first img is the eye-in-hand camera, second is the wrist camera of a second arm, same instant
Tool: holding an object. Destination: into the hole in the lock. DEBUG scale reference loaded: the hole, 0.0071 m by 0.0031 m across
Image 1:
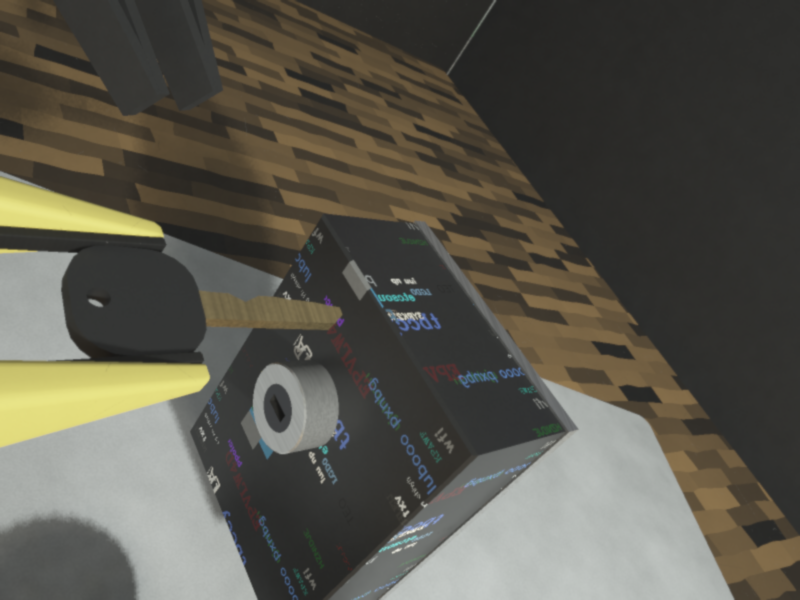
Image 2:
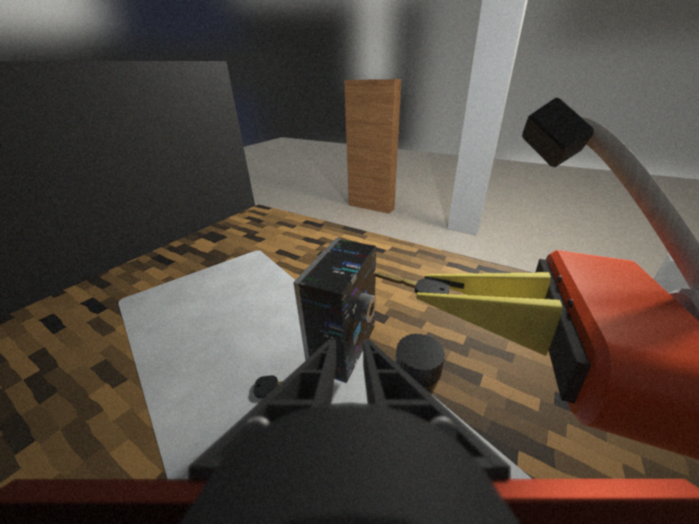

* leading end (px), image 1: (337, 314)
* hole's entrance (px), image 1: (277, 408)
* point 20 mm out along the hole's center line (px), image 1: (207, 418)
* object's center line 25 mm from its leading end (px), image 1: (238, 309)
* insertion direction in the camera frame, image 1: [0.70, -0.01, 0.71]
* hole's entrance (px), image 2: (371, 309)
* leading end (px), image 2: (375, 274)
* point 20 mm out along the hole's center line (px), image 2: (394, 314)
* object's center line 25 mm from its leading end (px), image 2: (405, 282)
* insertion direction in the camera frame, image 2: [-0.92, -0.18, 0.34]
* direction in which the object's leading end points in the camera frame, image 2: [-0.89, -0.22, 0.40]
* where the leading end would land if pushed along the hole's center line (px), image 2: (372, 273)
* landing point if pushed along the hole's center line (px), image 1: (345, 314)
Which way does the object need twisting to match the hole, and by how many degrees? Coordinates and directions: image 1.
Counterclockwise, 9°
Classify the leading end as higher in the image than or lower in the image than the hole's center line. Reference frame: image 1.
higher
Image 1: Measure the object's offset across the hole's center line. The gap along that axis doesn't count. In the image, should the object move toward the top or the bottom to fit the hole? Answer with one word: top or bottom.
bottom
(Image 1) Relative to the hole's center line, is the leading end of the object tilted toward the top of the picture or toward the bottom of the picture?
down
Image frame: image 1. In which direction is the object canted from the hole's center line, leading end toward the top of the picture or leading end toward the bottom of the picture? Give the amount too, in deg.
down, 4 degrees
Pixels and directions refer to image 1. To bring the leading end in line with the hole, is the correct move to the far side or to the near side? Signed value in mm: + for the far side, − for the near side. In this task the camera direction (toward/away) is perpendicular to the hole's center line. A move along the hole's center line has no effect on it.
30.2
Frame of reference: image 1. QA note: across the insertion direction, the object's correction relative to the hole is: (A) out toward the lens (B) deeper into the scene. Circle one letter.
B
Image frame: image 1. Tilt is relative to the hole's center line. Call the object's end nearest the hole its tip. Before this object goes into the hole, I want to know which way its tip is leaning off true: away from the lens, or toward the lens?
Toward the lens
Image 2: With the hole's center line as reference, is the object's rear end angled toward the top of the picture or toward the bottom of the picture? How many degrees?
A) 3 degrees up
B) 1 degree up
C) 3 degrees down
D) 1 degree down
C
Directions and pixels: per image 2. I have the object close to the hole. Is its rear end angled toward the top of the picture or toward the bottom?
Bottom
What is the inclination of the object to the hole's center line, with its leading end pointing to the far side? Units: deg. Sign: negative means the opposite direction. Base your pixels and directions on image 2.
3
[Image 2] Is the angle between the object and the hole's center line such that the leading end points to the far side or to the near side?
far side
